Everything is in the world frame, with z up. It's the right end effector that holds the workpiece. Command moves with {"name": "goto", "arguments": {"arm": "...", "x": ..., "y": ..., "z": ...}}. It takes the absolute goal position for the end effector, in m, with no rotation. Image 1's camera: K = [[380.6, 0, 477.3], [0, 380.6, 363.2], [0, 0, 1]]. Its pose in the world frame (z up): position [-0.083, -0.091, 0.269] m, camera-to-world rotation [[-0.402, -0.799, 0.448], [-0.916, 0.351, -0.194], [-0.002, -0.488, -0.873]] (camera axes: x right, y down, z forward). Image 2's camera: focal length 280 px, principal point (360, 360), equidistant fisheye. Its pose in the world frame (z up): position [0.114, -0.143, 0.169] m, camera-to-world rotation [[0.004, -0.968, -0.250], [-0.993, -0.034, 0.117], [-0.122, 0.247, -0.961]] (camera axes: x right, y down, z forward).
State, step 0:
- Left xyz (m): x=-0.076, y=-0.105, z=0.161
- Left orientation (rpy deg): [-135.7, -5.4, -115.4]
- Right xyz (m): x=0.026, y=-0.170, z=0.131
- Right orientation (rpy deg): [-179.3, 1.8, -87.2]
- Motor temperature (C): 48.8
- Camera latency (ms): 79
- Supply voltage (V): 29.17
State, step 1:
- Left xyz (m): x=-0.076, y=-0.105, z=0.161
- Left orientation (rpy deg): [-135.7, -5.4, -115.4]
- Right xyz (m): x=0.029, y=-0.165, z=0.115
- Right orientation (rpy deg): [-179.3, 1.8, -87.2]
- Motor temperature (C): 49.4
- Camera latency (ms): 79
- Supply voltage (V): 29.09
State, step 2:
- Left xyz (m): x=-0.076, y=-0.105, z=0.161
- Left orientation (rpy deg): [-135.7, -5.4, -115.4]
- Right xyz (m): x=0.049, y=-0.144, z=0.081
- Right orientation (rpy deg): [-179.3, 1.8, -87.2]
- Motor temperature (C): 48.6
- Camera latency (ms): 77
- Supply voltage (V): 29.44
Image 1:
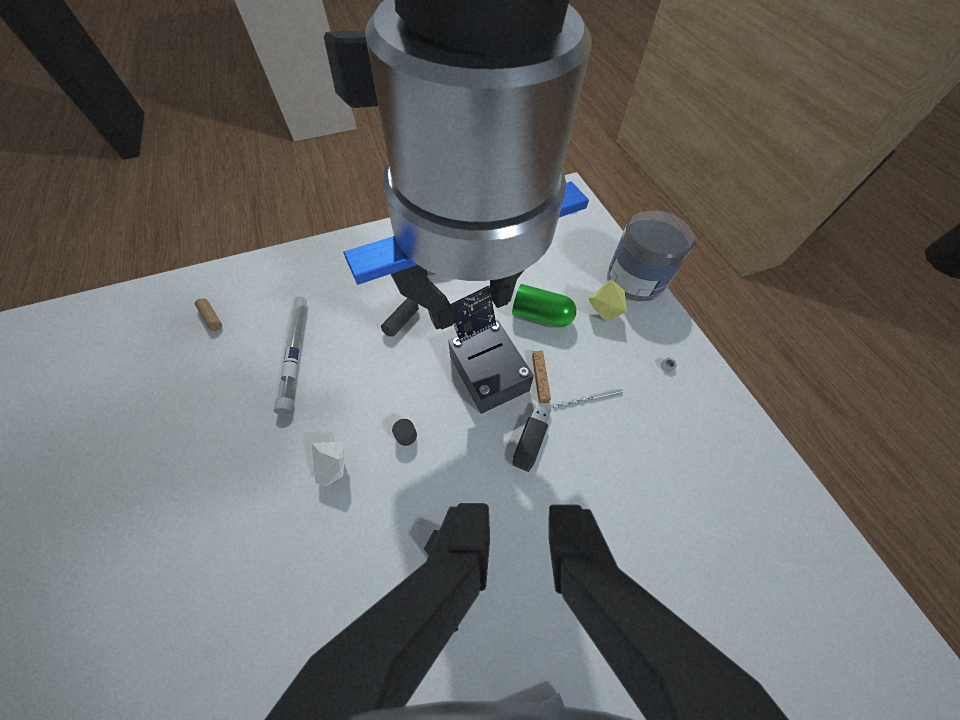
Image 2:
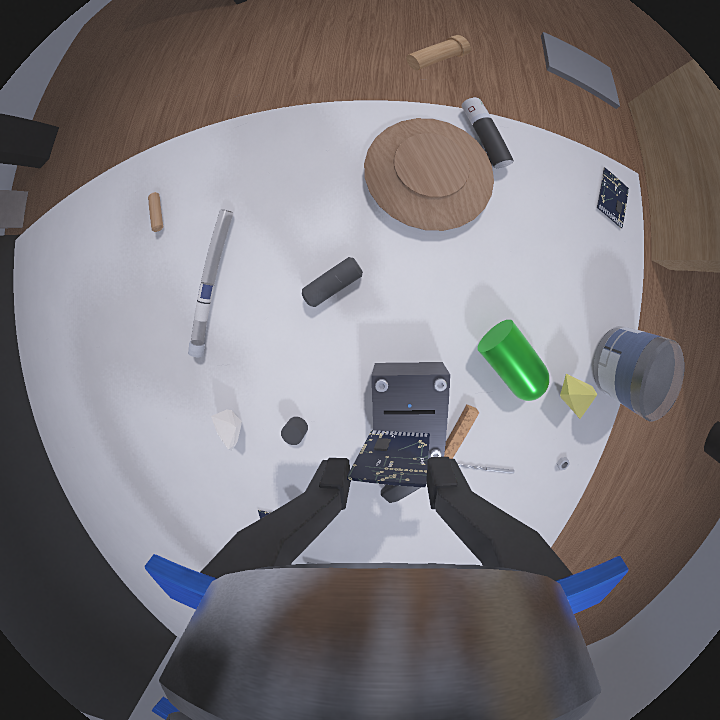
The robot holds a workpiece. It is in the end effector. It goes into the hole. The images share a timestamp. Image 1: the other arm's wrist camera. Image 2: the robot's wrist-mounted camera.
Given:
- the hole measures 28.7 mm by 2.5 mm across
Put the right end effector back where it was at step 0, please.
{"name": "goto", "arguments": {"arm": "right", "x": 0.026, "y": -0.170, "z": 0.131}}
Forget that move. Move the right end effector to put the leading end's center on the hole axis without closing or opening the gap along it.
{"name": "goto", "arguments": {"arm": "right", "x": 0.048, "y": -0.149, "z": 0.081}}
